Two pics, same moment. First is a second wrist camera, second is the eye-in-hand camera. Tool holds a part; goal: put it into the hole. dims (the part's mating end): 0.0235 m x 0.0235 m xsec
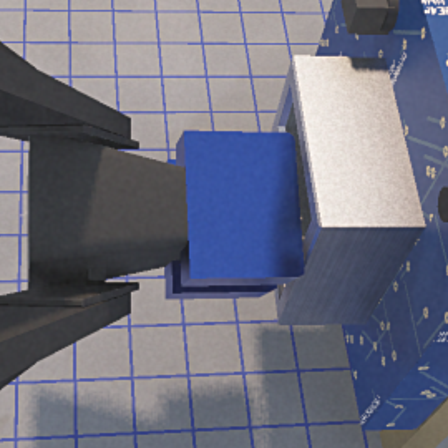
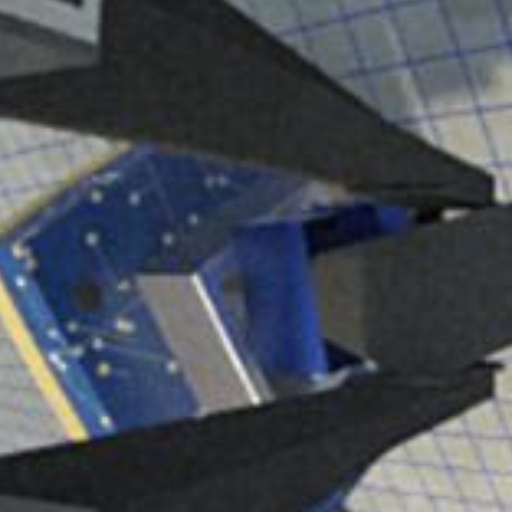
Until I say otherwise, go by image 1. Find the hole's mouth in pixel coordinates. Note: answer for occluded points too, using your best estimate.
[284, 195]
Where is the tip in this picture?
[279, 219]
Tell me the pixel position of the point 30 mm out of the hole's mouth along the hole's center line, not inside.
[112, 194]
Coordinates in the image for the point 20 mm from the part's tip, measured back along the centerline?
[164, 220]
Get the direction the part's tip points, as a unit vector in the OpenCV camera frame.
[0.98, 0.00, 0.19]
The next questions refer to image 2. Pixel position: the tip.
[293, 282]
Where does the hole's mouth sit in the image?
[299, 307]
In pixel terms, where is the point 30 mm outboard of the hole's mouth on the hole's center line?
[439, 310]
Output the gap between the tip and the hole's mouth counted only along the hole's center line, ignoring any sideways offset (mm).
1.5
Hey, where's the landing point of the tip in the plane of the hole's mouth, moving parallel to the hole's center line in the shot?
[287, 282]
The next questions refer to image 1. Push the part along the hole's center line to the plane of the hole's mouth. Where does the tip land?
[288, 219]
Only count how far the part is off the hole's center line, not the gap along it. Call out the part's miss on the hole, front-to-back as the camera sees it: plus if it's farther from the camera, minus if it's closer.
-3.0 mm
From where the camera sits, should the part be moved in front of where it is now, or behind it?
behind
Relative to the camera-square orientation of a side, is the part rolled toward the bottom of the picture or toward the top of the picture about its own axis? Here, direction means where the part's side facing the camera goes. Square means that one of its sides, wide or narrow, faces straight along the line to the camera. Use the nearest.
up
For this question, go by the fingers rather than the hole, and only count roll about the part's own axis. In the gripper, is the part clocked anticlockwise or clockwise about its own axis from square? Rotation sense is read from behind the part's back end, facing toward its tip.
anticlockwise
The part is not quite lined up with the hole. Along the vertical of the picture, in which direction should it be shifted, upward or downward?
Upward
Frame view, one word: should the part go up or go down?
up
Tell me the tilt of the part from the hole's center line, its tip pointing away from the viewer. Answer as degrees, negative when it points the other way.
5
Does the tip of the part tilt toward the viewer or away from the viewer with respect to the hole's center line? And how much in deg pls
5° away
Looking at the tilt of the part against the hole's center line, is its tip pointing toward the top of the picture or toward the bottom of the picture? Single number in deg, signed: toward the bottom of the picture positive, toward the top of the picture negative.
0
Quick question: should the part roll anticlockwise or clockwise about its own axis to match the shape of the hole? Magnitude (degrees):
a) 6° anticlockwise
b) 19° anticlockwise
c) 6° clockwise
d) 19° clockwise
b
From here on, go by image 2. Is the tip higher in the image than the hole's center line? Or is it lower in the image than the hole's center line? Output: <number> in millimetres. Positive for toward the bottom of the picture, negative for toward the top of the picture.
-4.3
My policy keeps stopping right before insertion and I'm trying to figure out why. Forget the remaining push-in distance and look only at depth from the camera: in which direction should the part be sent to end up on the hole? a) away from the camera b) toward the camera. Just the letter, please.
a
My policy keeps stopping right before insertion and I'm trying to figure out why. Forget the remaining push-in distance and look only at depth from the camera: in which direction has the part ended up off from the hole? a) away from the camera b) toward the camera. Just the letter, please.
b
